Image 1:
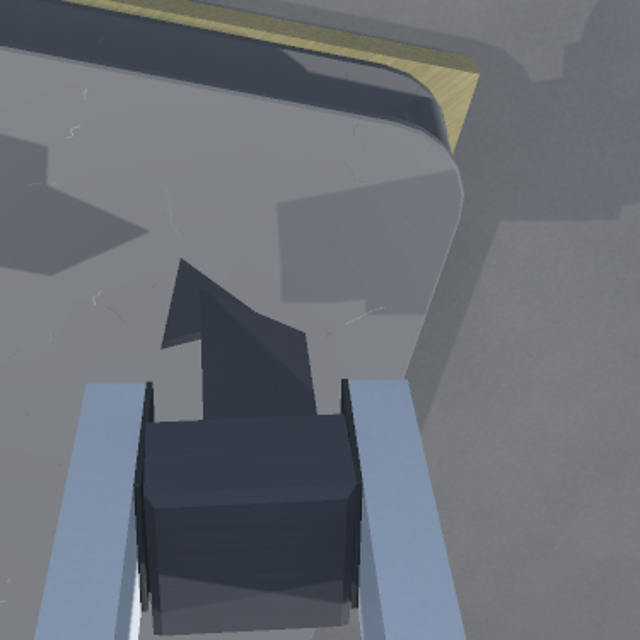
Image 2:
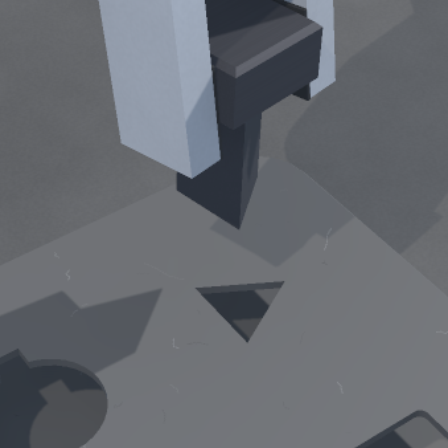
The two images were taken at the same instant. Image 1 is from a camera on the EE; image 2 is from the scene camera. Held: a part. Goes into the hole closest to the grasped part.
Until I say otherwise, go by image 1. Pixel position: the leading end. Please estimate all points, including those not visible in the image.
(236,335)
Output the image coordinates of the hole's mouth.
(203,310)
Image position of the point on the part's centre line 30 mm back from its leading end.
(248,518)
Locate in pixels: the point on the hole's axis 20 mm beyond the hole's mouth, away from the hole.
(195,405)
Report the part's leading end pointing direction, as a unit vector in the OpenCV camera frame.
[-0.06, -0.50, 0.86]
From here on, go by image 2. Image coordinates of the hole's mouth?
(242,303)
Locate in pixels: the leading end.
(224,198)
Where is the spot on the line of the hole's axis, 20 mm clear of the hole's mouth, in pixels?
(241,222)
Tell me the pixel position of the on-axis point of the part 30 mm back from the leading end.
(230,56)
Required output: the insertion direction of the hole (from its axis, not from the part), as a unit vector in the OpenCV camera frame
[0.03, 0.72, 0.70]
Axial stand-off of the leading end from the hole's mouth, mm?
16.8 mm
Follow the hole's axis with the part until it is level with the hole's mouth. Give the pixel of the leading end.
(226,265)
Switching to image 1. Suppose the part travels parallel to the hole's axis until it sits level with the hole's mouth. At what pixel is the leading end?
(239,259)
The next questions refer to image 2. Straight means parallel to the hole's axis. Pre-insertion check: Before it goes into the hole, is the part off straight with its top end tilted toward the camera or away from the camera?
Its top end is tilted 2.2° away from the camera.
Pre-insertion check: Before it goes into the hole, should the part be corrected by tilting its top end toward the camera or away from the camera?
Its top end should be tilted 2.2° toward the camera.
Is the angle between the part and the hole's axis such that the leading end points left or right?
Left
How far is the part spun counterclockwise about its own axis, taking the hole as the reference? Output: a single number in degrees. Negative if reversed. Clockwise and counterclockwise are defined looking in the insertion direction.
12.2
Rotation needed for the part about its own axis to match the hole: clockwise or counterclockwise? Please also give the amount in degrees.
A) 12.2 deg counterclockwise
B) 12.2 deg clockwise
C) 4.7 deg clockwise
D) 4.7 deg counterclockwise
B
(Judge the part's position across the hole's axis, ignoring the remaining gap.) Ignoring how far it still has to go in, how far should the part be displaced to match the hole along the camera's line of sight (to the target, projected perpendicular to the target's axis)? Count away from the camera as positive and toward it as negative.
-9.9 mm
